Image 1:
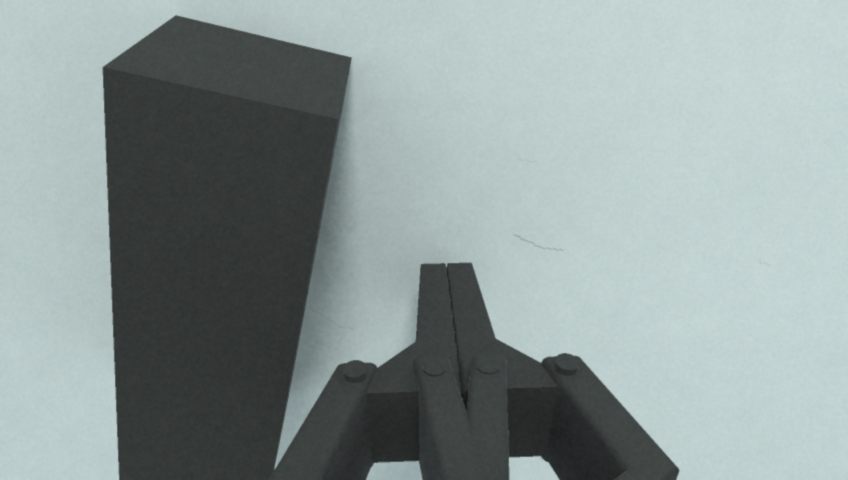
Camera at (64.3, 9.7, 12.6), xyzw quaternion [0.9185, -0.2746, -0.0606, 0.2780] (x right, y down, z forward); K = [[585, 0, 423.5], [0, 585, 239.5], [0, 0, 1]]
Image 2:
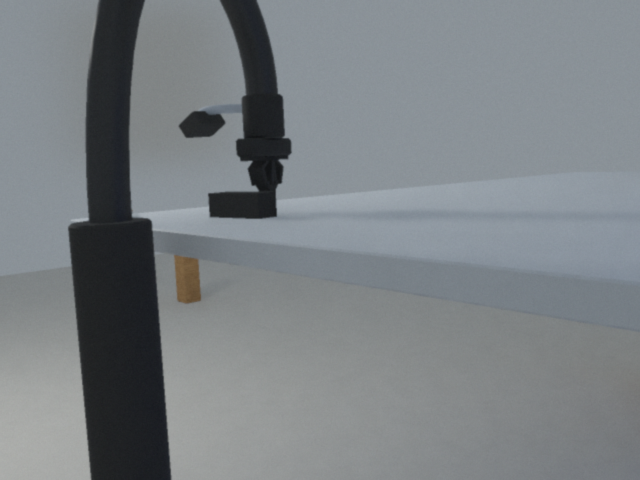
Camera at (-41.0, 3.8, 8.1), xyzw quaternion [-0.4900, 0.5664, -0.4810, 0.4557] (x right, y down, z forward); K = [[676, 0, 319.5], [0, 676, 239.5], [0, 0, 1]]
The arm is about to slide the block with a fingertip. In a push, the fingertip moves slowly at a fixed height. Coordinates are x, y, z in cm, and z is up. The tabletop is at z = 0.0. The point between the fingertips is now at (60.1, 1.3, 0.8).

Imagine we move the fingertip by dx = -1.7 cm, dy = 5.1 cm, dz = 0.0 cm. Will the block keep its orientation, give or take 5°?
No.

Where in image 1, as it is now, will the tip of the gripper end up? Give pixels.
(261, 180)
